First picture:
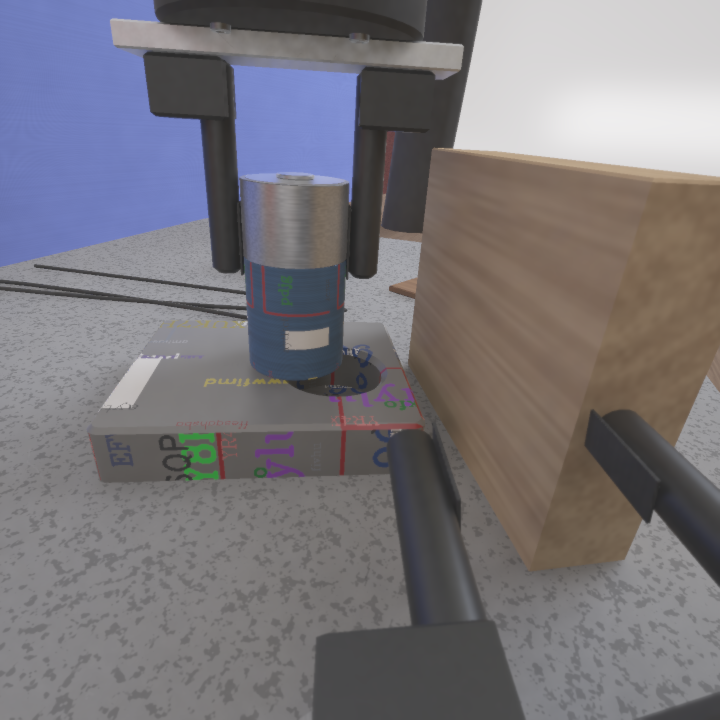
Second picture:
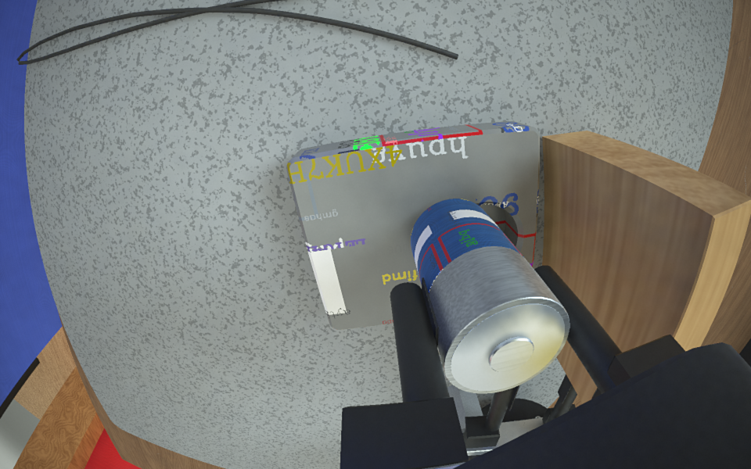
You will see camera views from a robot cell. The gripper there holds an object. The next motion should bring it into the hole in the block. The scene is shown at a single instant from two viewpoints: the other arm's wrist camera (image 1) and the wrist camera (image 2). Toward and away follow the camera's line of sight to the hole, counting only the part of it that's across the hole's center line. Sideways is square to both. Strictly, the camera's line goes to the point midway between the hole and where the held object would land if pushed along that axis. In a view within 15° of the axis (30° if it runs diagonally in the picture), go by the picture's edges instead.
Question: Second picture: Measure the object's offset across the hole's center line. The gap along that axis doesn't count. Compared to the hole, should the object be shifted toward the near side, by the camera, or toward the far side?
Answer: Toward the far side, 11 mm.

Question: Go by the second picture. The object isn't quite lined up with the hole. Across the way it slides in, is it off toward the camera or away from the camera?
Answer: toward

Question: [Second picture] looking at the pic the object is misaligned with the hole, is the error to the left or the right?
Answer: to the left

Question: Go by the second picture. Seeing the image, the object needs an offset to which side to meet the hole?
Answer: The right
